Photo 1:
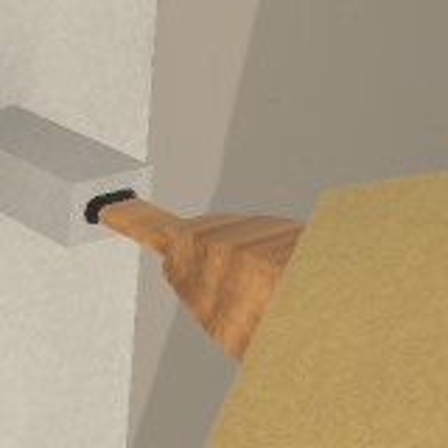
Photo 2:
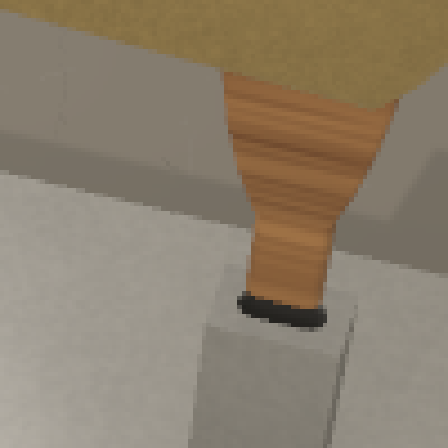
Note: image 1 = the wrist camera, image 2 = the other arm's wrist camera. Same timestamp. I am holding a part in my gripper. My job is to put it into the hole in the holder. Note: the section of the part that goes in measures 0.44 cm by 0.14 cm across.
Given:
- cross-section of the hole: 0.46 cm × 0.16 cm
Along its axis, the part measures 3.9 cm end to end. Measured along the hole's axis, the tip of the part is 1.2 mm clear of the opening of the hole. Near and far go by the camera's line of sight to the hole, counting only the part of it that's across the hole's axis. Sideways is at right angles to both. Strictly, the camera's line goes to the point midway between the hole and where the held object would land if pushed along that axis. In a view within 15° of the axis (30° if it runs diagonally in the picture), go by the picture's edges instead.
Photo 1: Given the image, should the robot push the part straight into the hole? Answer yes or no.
Yes. It's lined up and straight, so push it straight in.
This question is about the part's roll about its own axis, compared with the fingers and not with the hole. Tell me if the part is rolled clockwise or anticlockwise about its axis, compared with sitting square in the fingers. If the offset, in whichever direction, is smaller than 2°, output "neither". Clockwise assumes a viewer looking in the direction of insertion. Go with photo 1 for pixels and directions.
Clockwise
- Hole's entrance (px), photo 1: (111, 206)
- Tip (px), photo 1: (119, 210)
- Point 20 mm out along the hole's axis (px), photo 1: (299, 297)
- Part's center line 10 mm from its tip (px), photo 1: (208, 254)
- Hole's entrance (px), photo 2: (282, 309)
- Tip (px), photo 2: (283, 294)
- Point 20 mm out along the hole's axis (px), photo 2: (328, 36)
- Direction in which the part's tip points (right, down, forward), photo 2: [0.00, 0.52, 0.85]
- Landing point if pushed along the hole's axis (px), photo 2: (281, 308)
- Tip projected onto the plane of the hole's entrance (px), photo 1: (110, 205)
